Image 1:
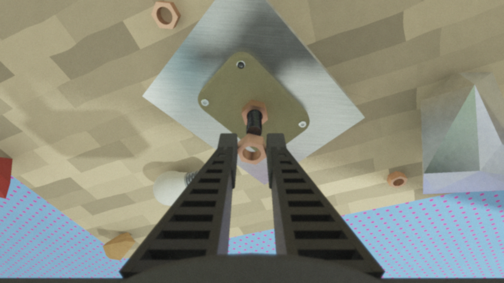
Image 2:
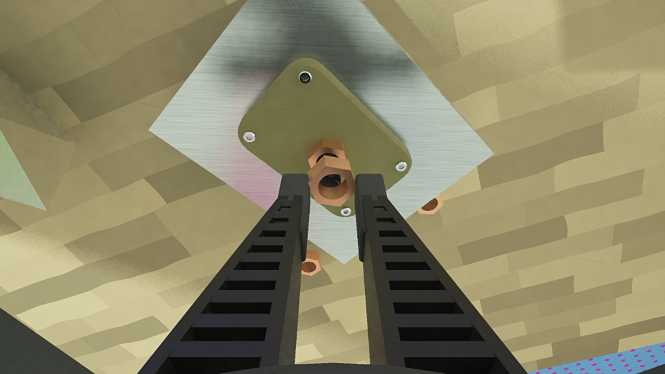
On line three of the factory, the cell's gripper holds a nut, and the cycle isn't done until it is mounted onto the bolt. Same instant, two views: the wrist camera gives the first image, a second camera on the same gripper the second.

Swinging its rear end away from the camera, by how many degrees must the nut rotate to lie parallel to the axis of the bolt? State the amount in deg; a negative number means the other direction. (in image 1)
-2
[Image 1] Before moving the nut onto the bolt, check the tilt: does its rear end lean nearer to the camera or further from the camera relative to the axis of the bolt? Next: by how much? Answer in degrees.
2° further
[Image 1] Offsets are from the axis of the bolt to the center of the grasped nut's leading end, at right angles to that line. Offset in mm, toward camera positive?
-6.2 mm
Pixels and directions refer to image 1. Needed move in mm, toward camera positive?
6.2 mm
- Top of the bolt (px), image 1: (254, 132)
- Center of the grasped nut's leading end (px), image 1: (252, 144)
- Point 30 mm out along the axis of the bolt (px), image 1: (252, 176)
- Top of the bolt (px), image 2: (329, 188)
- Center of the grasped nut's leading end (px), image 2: (331, 175)
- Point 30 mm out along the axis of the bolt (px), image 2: (332, 256)
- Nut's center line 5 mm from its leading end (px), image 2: (332, 183)
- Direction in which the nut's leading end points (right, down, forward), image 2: [-0.08, -0.53, 0.84]
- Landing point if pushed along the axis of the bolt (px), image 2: (331, 172)
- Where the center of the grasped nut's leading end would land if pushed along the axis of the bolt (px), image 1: (252, 142)
